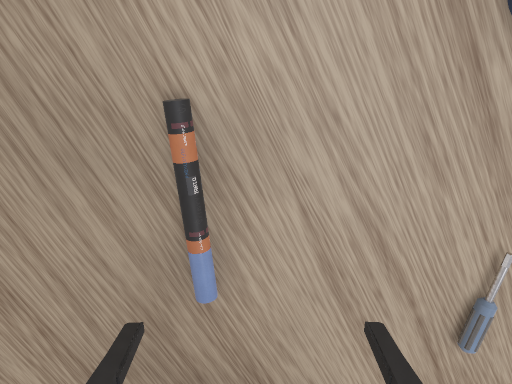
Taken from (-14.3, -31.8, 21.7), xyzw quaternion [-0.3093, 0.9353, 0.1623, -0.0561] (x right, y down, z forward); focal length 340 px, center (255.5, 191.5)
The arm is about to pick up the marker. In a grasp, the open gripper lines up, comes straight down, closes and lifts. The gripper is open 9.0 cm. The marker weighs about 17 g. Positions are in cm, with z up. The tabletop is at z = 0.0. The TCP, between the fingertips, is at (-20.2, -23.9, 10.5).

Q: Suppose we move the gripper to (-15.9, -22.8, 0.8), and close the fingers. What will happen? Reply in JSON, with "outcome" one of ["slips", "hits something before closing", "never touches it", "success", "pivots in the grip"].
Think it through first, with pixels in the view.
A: Open fingertips: (123, 201) and (260, 201)
Their height above the table: 0.8 cm
Way in: clear.
The fingers overlap it by 0.8 cm from their tips.
Width at the pads: 1.6 cm
Once gripped, the pads press on it about 5° from head-on.
Weight: about 17 g
Center of mass: (193, 208), 0.6 cm horizontally from the middle of where it's gripped
The pads can hold that.
Answer: {"outcome": "success"}
